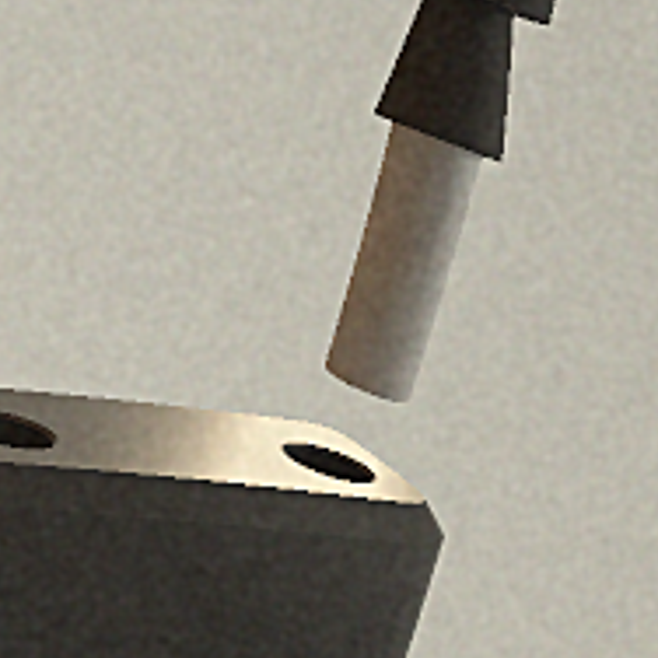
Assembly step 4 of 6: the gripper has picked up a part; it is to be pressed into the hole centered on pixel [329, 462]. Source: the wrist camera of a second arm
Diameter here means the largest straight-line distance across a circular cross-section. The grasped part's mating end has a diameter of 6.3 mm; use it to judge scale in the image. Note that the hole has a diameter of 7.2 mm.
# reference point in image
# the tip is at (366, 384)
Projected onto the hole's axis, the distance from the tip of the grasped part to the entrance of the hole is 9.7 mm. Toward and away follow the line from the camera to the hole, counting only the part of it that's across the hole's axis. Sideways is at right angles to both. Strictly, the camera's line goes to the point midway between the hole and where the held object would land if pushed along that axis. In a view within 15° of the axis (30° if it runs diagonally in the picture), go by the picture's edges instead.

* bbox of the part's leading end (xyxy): [324, 365, 409, 404]
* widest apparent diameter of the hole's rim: 91 px
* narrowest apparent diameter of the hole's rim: 24 px
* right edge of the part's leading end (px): (409, 402)
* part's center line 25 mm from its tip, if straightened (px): (437, 19)
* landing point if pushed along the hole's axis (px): (333, 516)

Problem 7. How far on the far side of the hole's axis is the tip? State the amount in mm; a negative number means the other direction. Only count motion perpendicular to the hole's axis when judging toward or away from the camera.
-13

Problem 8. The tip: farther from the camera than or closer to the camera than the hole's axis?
closer

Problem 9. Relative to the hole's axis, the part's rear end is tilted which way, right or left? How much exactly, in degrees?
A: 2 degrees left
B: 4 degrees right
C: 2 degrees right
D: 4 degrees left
B
